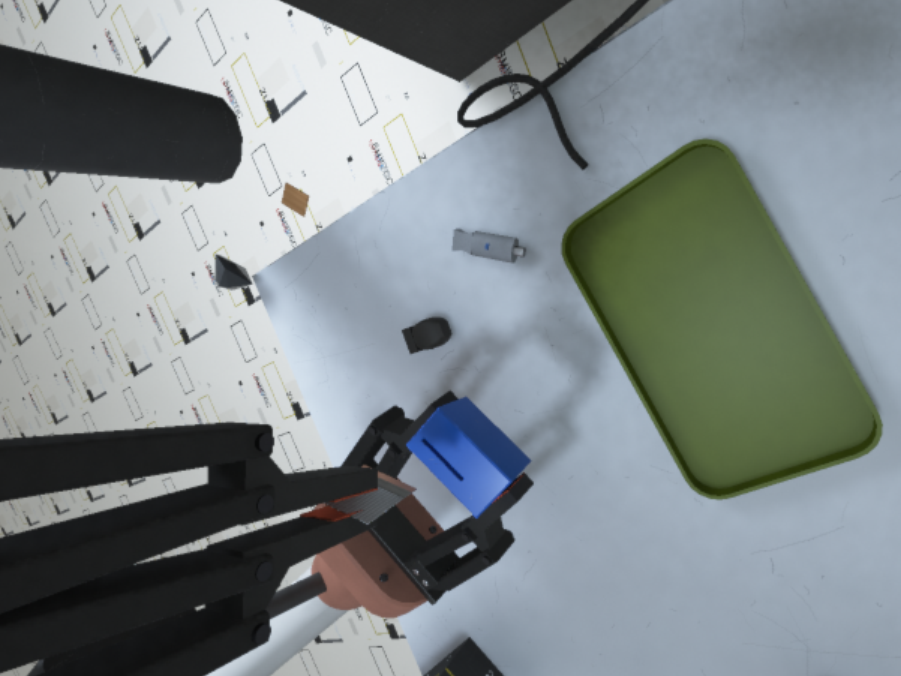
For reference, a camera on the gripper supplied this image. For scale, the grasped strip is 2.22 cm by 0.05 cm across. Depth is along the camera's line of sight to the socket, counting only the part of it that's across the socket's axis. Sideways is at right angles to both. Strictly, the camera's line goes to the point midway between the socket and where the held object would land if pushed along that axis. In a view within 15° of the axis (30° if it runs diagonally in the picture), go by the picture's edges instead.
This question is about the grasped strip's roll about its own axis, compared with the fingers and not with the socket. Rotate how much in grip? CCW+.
+20°

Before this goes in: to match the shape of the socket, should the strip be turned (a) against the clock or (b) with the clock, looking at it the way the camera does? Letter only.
b

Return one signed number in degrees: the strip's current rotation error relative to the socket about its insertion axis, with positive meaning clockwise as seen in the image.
-24

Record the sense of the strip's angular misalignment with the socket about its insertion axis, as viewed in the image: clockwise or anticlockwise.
anticlockwise

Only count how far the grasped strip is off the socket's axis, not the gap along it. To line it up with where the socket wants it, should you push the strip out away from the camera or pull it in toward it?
Pull in

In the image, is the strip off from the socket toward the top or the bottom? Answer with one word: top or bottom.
top
